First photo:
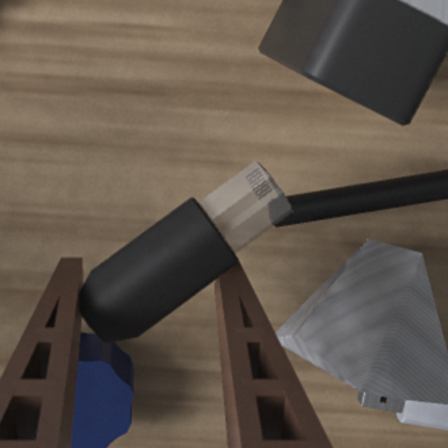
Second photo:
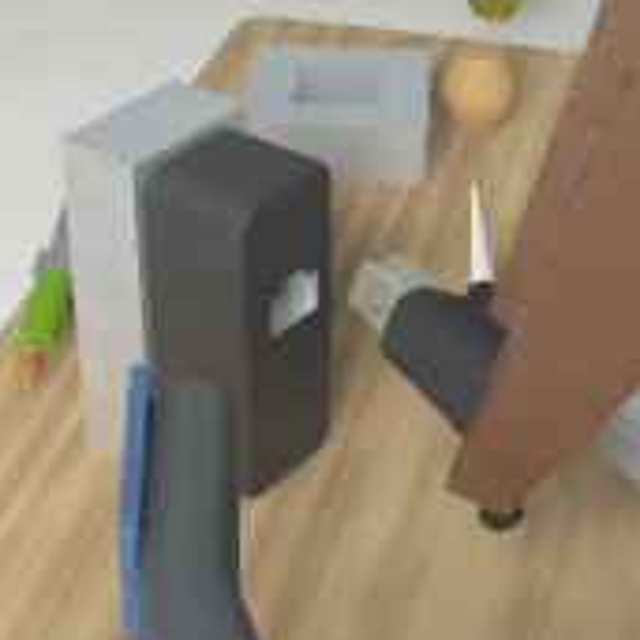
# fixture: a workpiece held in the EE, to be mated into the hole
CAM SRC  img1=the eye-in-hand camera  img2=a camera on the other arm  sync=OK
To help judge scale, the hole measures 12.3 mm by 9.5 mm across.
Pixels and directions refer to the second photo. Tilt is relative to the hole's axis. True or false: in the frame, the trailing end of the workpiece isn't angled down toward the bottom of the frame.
False
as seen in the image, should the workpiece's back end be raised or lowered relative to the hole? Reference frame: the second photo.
it should be raised.
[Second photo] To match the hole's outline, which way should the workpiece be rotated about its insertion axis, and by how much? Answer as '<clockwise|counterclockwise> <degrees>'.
counterclockwise 28
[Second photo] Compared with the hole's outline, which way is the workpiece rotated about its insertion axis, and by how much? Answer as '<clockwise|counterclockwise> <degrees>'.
clockwise 28
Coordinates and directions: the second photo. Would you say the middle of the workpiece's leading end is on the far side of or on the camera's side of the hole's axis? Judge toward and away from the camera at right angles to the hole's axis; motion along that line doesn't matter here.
Camera's side
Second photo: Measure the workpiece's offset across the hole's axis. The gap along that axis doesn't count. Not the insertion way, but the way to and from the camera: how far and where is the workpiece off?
14.6 mm too close to the camera
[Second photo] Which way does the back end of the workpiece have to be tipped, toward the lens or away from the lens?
Away from the lens
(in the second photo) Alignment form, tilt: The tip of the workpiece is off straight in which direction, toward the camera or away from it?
The tip is off straight by 26° away from the camera.
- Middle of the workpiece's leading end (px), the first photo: (274, 185)
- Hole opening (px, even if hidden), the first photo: (333, 90)
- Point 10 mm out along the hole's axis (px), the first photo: (312, 129)
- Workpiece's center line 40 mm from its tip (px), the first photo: (118, 300)
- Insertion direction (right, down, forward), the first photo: [0.45, -0.89, -0.10]
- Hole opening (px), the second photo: (294, 304)
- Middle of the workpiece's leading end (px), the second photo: (384, 286)
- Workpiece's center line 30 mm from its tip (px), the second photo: (476, 373)
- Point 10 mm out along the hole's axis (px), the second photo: (341, 324)
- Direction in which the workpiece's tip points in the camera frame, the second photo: [-0.37, -0.37, 0.85]
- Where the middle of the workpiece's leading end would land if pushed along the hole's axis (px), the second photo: (271, 239)
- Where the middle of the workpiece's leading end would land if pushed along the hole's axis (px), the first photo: (326, 87)
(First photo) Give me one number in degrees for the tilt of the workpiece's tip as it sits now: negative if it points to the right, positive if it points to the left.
-25°
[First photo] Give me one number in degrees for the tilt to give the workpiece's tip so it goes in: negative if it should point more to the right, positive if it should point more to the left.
+25°
